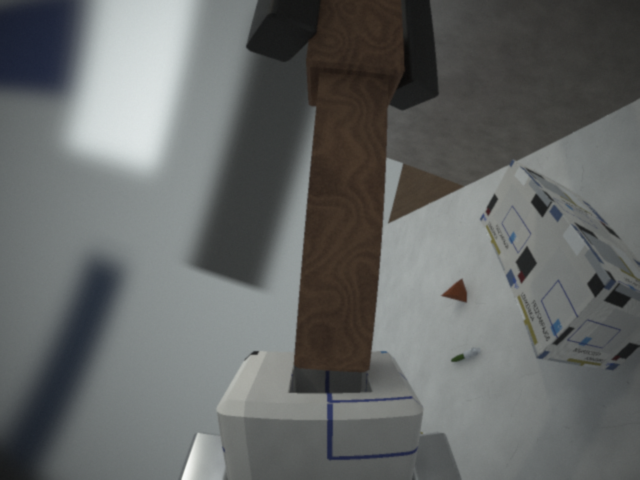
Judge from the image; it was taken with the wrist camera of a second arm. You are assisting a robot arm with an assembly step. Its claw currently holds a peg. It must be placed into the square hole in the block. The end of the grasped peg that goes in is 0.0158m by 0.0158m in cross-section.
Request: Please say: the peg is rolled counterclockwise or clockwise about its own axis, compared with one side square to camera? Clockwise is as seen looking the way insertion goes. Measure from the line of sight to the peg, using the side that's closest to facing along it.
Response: counterclockwise
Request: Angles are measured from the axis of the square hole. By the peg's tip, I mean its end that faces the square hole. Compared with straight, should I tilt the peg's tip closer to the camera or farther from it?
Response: Farther from the camera.
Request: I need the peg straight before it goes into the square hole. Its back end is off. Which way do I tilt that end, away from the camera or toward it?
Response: Toward the camera.
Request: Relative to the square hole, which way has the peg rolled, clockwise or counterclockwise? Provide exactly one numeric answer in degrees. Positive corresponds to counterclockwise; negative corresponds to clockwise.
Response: 0
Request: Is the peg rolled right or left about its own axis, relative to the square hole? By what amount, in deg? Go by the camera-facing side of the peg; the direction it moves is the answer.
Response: 0 deg
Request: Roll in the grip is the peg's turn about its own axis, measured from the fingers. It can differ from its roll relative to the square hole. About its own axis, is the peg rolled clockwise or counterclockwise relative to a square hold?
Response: clockwise
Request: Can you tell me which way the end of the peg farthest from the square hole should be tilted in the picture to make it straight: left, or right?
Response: Left
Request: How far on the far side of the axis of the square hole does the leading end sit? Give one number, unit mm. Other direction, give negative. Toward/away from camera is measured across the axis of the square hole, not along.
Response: 0.6
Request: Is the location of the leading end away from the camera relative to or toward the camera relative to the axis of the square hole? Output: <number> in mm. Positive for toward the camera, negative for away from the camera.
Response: -0.6
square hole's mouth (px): (329, 375)
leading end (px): (329, 360)
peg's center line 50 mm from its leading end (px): (347, 146)
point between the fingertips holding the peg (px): (351, 70)
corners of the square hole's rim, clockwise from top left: (295, 360), (362, 360), (372, 391), (288, 392)
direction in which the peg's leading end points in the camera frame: [-0.08, 0.99, -0.06]
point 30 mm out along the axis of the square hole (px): (330, 246)
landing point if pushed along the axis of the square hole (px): (329, 374)
